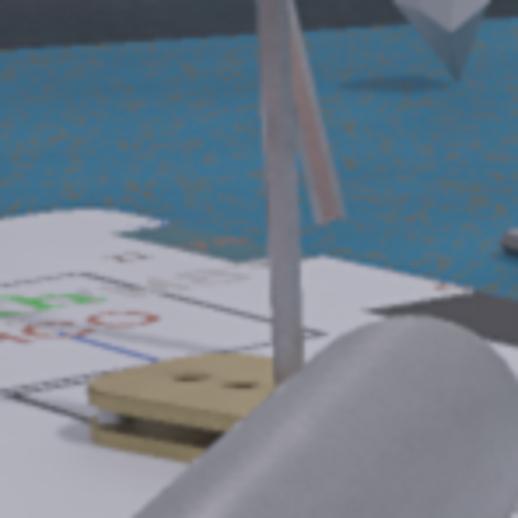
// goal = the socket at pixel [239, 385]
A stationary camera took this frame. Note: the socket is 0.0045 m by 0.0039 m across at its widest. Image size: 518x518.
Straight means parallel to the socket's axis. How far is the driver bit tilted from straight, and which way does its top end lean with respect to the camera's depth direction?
12.5 degrees, top end away from the camera
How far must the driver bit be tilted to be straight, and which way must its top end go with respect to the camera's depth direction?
12.5 degrees, top end toward the camera
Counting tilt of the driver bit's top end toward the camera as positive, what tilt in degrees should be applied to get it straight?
12.5°
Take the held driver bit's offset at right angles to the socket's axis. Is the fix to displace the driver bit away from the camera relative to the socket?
No
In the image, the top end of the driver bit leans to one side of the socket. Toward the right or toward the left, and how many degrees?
Toward the left, 11.3°
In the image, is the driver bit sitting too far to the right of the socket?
Yes
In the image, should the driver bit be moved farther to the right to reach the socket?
No
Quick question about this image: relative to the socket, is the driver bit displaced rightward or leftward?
It's displaced rightward.
